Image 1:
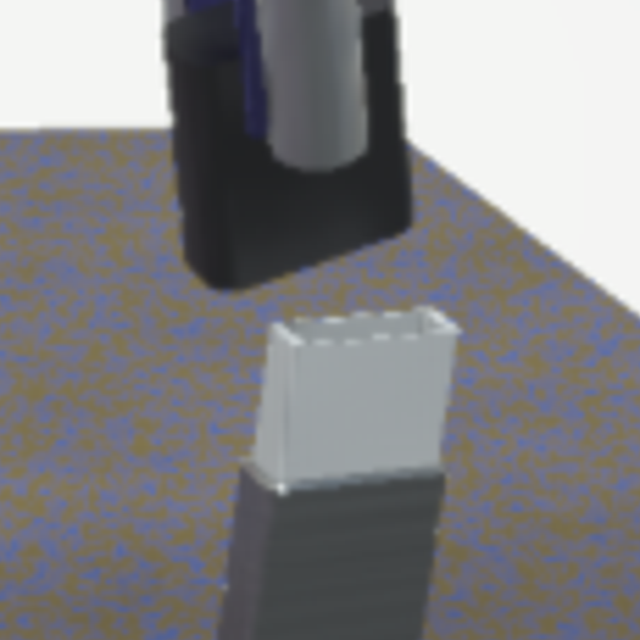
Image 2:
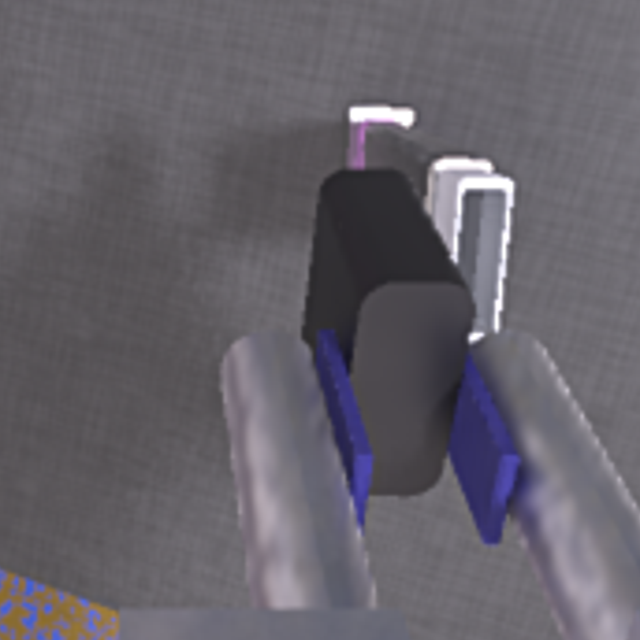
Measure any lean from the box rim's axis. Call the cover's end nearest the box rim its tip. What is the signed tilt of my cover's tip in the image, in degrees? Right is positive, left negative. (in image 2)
-5°

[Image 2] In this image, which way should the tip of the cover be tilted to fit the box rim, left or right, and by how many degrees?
Right, 5 degrees

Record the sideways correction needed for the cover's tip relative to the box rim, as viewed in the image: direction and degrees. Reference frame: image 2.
Right, 5°

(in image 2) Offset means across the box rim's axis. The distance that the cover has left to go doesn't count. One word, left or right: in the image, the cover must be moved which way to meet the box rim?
right

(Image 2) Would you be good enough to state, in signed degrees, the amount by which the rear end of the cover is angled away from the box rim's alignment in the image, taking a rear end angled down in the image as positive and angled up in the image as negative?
+17°

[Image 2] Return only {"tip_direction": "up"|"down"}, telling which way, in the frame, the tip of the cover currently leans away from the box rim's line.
{"tip_direction": "up"}

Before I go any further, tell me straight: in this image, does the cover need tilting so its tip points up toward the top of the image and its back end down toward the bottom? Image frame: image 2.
No
